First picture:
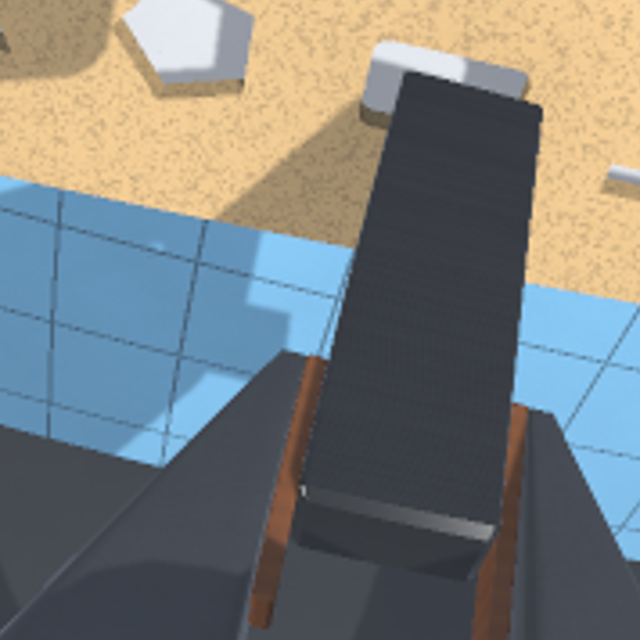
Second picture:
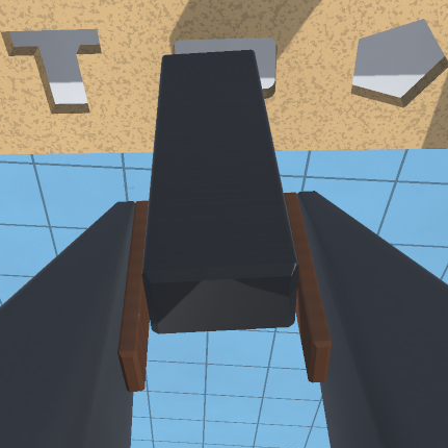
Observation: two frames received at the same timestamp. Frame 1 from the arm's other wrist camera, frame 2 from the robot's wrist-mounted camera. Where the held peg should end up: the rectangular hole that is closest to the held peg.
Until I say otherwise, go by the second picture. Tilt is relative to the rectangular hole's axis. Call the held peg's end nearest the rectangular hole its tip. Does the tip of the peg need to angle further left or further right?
Further right

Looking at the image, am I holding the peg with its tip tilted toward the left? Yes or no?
Yes

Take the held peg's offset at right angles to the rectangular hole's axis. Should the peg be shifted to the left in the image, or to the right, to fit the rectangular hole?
It should be shifted to the right.

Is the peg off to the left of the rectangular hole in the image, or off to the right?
It's off to the left.

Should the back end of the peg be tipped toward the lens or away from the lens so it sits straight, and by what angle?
Away from the lens, 6°
